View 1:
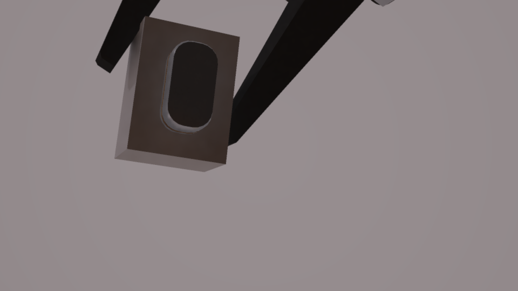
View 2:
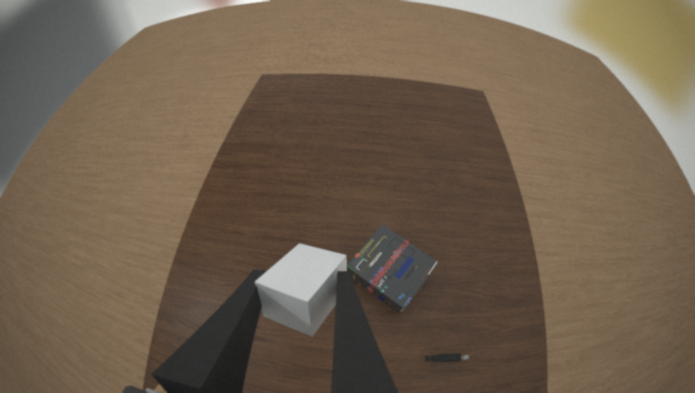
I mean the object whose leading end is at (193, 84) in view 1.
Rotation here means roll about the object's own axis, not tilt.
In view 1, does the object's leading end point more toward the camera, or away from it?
toward
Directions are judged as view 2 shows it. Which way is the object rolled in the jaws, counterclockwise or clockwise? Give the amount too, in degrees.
clockwise, 24.5°
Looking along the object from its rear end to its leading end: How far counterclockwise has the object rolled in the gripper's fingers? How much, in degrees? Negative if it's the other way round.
-24.5
